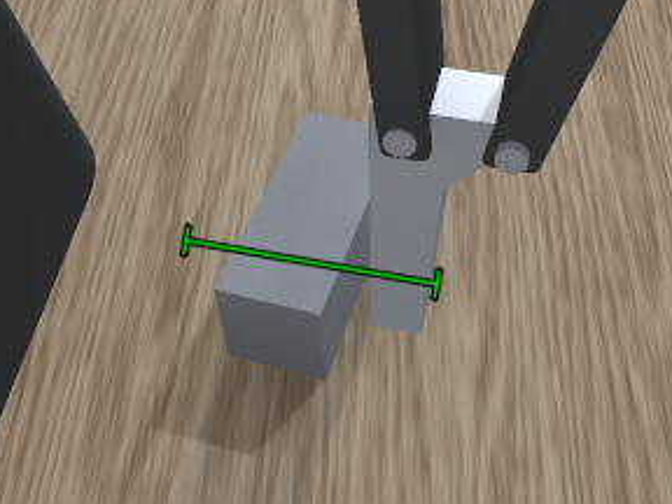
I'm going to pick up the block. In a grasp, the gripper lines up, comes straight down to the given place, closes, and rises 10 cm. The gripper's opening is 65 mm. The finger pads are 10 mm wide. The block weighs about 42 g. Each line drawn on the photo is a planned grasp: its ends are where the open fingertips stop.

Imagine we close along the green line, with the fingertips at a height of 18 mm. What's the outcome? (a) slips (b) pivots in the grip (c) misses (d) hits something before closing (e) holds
e
